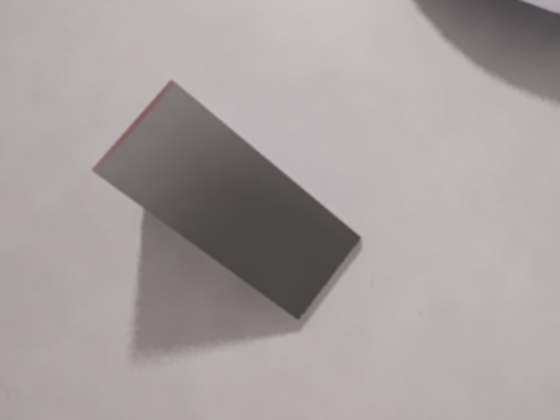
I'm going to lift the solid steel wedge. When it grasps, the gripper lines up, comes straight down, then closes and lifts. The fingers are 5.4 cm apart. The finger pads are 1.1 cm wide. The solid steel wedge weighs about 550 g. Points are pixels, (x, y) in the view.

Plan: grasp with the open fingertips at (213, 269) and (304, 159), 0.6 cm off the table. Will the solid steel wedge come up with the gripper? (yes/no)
yes
